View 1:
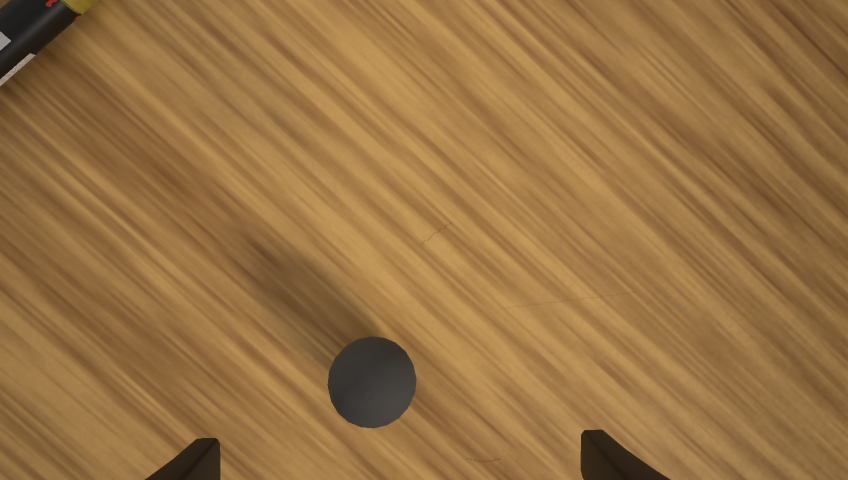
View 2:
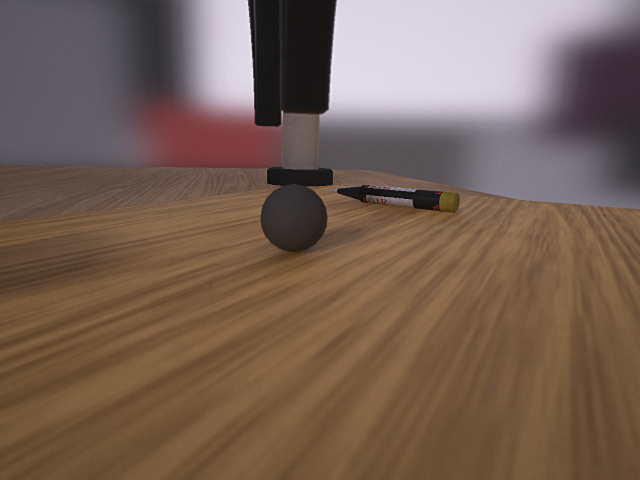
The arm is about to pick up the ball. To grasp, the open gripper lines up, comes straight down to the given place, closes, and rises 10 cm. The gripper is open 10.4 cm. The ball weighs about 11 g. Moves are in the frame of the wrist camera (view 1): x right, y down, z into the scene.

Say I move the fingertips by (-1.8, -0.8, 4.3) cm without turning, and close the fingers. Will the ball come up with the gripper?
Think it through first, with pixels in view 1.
Open fingertips: (220, 387) and (498, 382)
Their height above the table: 1.7 cm
Way in: clear.
The fingers overlap it by 1.6 cm from their tips.
Width at the pads: 3.2 cm
Once gripped, the pads press on it about 5° from head-on.
Weight: about 11 g
Center of mass: (372, 381), 0.1 cm horizontally from the middle of where it's gripped
The pads can hold that.
Answer: Yes.

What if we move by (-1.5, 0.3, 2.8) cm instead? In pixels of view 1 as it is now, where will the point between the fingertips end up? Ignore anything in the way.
(363, 432)

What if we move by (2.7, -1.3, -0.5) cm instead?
(499, 417)
